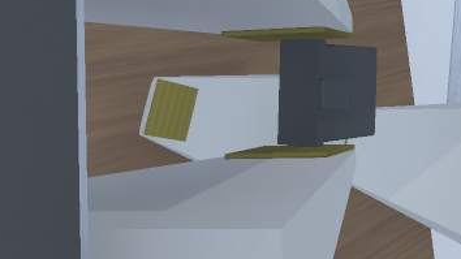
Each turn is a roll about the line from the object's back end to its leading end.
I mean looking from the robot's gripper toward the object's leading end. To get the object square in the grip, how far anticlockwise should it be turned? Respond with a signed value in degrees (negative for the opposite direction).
4
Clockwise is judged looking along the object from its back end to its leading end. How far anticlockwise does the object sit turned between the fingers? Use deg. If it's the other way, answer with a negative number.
-4
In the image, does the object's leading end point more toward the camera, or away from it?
Away
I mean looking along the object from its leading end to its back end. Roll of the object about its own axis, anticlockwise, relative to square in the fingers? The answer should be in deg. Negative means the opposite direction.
4
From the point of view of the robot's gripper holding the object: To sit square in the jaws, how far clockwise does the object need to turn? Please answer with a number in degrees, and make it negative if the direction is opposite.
-4
